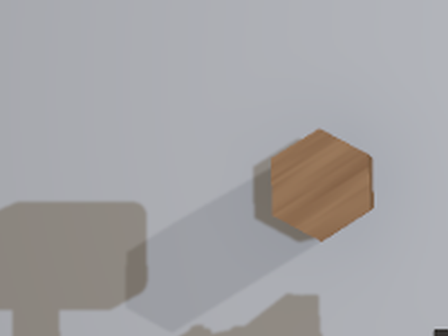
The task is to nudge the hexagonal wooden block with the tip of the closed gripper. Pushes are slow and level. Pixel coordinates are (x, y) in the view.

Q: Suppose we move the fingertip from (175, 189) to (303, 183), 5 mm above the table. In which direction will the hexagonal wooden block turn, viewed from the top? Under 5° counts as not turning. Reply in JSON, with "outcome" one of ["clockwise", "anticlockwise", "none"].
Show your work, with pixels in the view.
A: In the view, it goes mostly right.
The center of mass is at (325, 184).
The push's line passes through the center of mass.
Pushing right, through the center of mass, slides it with almost no turn.
Answer: {"outcome": "none"}
